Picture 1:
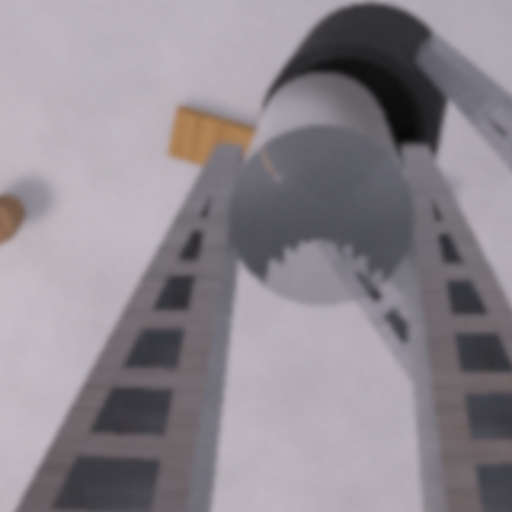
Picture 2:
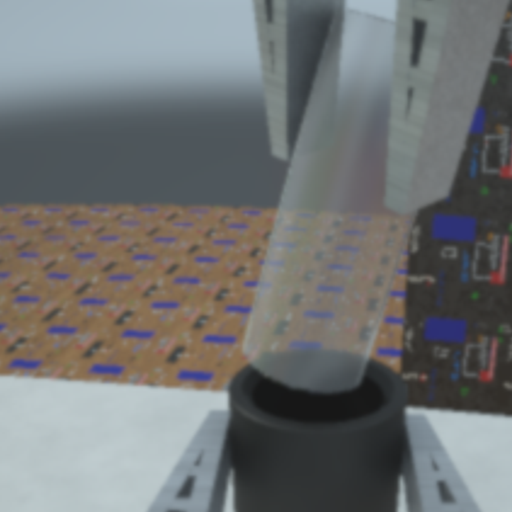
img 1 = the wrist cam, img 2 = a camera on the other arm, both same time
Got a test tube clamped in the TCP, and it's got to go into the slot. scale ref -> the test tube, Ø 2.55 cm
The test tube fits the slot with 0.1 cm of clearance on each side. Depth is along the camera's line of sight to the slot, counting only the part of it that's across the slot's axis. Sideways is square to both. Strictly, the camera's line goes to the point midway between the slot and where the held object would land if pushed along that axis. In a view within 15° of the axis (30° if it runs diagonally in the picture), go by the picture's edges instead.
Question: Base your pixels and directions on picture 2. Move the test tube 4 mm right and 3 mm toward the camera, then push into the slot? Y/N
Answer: No. Tilt the test tube's rear end 14° left, pivoting on its tip. Then make that move, and push it straight in.
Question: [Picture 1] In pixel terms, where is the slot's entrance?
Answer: (348, 132)
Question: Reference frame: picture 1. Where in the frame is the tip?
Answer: (322, 135)
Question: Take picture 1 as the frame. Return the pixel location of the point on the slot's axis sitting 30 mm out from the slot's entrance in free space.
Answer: (324, 188)
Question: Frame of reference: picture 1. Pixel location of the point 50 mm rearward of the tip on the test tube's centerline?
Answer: (321, 185)
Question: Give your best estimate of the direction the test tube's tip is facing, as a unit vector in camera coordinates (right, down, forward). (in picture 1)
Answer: [0.01, -0.20, 0.98]
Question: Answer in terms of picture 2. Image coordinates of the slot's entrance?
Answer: (318, 385)
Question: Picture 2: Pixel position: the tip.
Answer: (301, 364)
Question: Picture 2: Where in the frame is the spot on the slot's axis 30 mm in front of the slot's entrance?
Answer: (321, 245)
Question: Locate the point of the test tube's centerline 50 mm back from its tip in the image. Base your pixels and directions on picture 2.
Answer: (371, 132)
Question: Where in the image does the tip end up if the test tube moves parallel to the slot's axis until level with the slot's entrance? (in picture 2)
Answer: (301, 377)
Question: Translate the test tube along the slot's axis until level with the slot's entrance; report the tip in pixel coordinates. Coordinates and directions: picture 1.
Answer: (324, 130)
